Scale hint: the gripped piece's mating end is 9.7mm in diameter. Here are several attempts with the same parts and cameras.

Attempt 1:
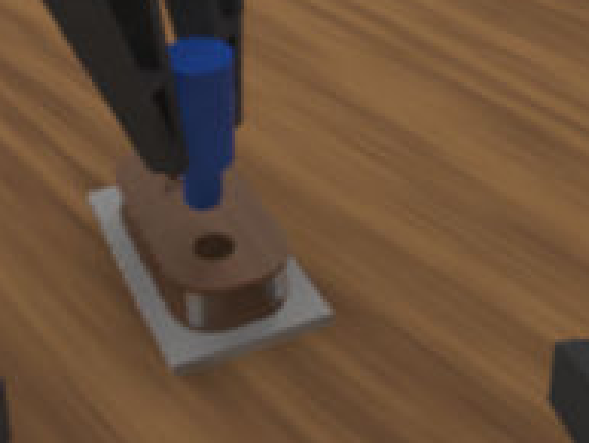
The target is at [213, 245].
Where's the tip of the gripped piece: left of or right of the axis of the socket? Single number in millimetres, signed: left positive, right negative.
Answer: +2
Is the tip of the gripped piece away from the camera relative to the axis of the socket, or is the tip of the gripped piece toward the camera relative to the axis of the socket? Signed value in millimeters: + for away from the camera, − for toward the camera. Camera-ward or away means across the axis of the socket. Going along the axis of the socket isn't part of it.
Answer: +8

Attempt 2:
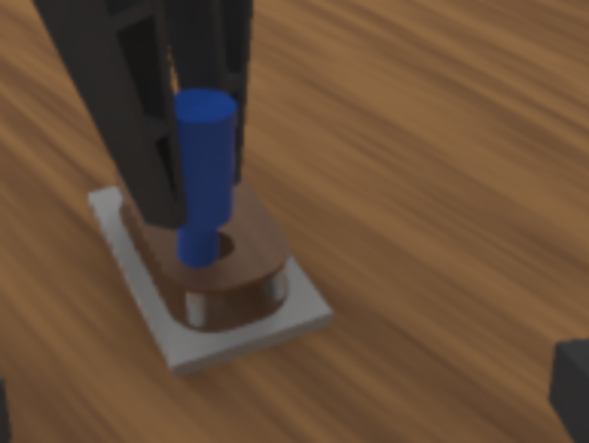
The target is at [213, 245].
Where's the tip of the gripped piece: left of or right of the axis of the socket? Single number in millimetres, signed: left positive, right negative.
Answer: +4
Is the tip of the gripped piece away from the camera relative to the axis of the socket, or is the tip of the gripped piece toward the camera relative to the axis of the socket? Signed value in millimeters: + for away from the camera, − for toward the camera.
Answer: -4

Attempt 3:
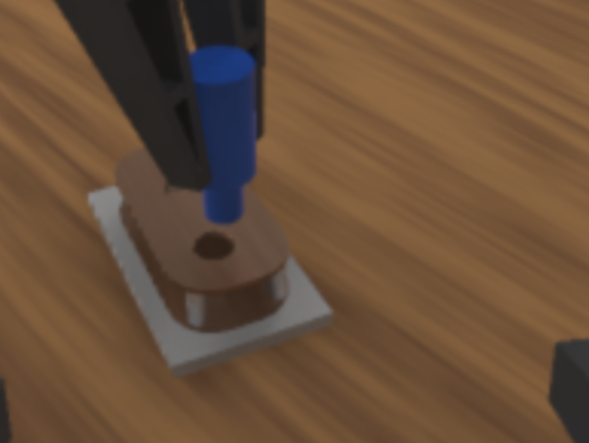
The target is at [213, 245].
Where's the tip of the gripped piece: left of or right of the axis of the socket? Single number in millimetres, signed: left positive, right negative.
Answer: -3
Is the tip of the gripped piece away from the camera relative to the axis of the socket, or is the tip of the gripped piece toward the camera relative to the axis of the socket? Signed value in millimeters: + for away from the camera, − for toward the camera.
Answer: +1

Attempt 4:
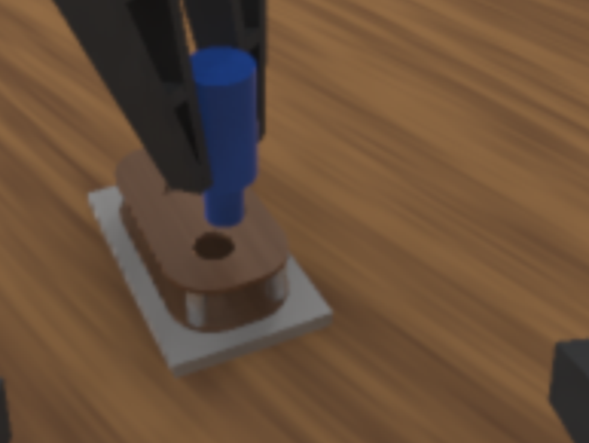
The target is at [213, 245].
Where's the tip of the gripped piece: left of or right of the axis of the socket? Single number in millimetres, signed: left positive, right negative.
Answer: -3
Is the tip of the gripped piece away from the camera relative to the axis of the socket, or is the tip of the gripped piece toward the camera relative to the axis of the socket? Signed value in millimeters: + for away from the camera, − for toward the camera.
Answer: -1

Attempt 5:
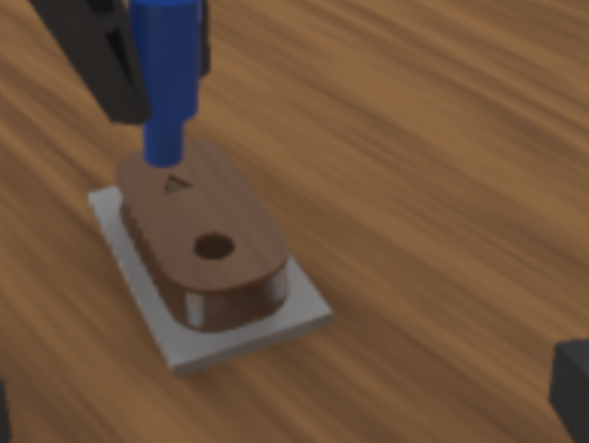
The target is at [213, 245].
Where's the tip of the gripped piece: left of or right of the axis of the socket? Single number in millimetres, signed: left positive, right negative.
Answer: +11
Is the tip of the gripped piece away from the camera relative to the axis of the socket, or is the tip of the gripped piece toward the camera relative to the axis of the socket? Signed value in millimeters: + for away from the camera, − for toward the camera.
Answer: +6

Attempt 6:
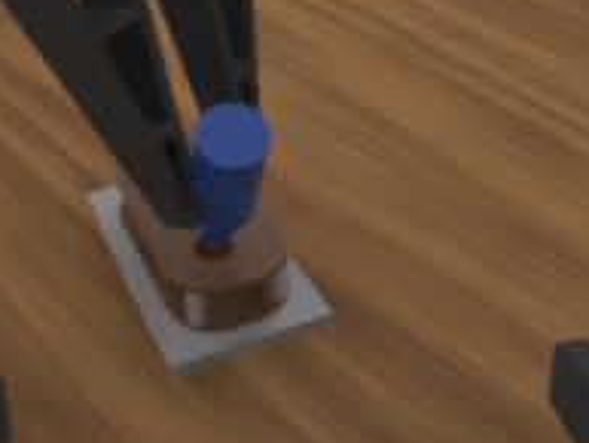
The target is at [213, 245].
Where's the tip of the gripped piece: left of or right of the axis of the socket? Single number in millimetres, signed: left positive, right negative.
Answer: -1
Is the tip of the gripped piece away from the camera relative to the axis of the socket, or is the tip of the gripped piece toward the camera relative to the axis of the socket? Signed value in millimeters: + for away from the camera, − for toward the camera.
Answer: +3
